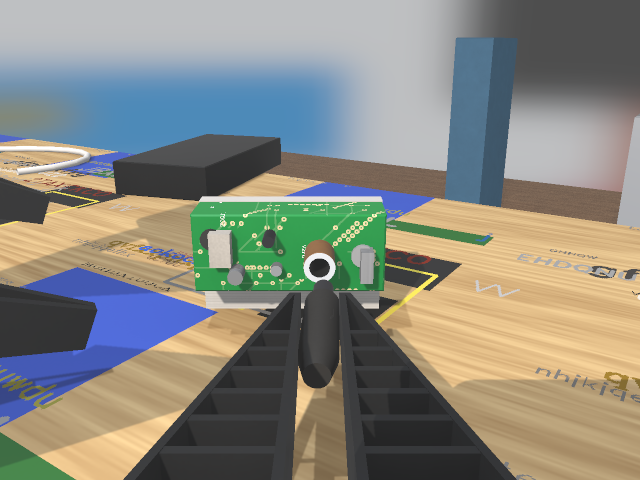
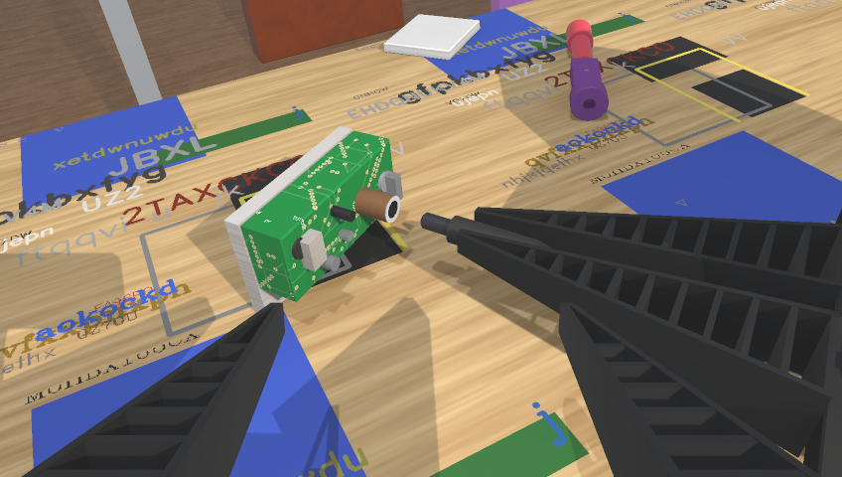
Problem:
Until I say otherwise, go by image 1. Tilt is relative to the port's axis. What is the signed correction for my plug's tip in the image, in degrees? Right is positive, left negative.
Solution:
-2°
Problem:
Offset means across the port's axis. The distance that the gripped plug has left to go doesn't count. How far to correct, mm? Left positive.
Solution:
1.1 mm
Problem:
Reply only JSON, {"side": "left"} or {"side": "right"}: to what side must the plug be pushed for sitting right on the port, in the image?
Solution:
{"side": "left"}
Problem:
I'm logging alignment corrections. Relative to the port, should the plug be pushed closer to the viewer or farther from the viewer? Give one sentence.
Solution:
It should be pushed closer to the viewer.
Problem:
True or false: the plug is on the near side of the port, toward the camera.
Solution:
False
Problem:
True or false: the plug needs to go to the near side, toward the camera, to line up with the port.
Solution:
True
